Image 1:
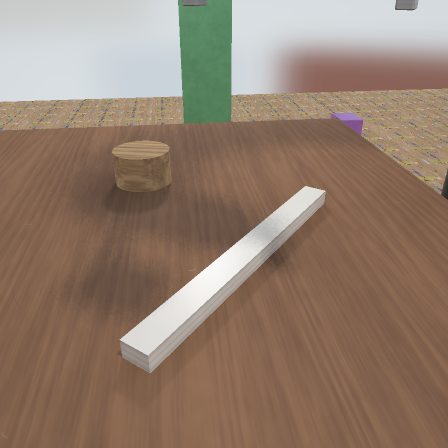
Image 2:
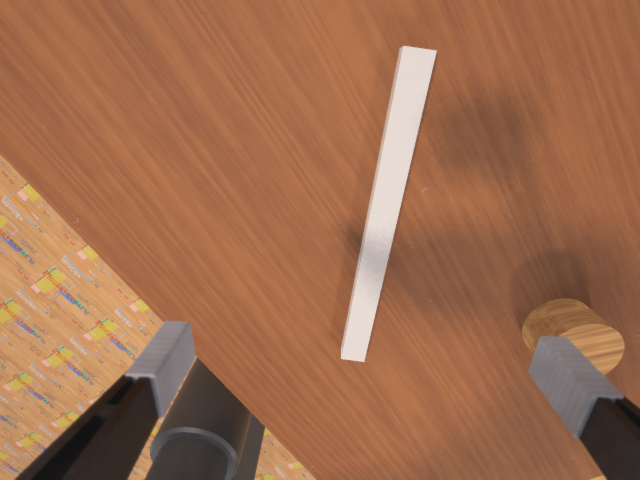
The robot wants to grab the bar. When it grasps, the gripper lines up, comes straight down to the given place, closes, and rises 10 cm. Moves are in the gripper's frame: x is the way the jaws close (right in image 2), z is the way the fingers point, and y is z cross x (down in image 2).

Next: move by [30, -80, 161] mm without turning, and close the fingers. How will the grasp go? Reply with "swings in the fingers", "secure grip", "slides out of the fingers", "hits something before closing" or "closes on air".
secure grip

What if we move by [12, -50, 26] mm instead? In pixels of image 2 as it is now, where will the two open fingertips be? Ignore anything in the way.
[245, 150] and [571, 158]

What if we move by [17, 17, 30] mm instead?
[271, 326] and [523, 337]

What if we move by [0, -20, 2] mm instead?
[187, 273] and [548, 286]

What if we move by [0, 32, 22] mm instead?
[226, 371] and [480, 382]
